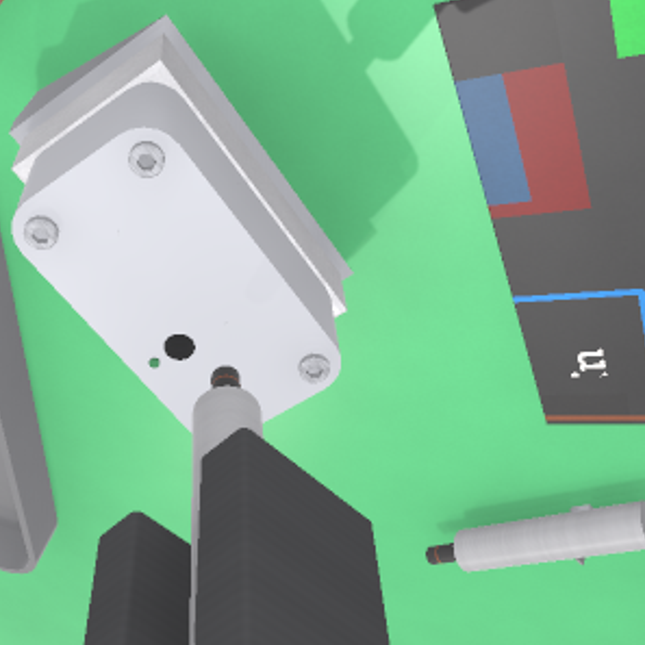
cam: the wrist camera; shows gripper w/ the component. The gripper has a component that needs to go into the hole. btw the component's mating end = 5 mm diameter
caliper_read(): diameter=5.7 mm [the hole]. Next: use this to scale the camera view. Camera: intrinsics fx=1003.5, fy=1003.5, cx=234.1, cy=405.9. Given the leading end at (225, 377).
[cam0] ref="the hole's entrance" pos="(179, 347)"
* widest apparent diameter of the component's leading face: 29 px
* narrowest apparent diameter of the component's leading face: 24 px
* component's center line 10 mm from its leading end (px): (226, 411)
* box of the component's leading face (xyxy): [211, 365, 240, 389]
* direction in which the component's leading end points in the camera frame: [-0.03, -0.58, 0.82]
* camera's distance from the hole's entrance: 18.0 cm
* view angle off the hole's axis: 33.9 deg
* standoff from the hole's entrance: 1.0 cm
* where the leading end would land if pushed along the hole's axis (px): (225, 344)
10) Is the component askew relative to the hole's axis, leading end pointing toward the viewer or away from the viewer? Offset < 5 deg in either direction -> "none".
none
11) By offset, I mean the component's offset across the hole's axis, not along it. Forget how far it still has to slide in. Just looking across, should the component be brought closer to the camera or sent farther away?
farther away
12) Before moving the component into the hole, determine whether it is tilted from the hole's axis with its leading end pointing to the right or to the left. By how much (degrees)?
left, 0.8 deg
